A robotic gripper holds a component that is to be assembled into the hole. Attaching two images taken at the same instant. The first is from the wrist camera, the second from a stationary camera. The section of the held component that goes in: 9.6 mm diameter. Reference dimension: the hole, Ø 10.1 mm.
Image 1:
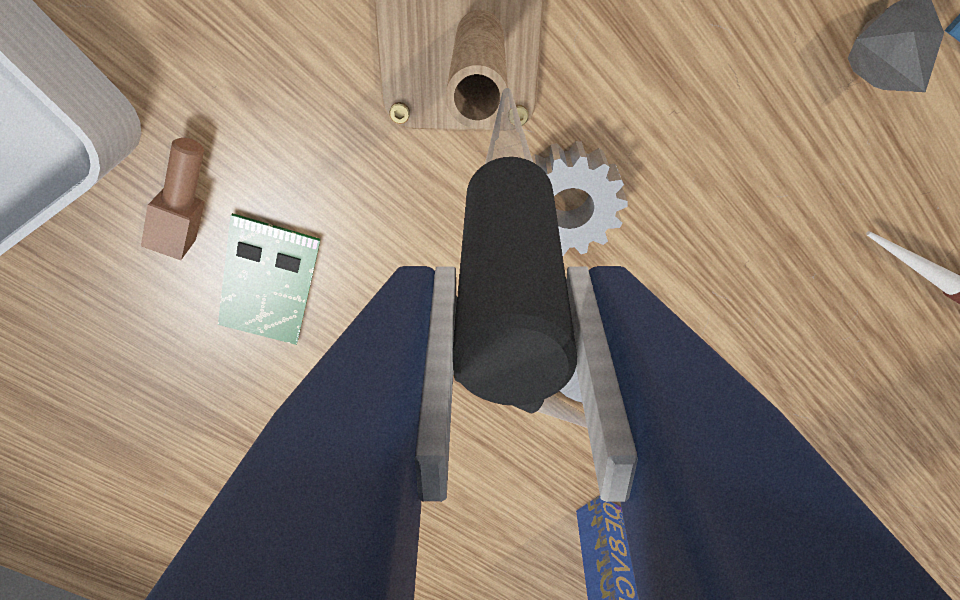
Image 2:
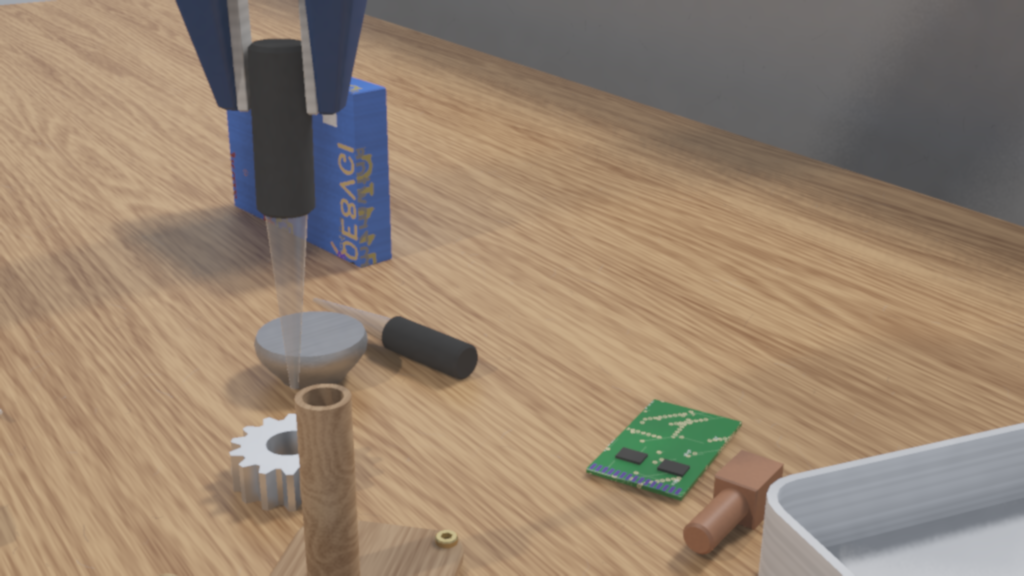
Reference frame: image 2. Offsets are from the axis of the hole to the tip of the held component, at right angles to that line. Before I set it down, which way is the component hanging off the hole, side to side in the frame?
Left

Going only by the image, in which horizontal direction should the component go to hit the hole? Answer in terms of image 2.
Rightward
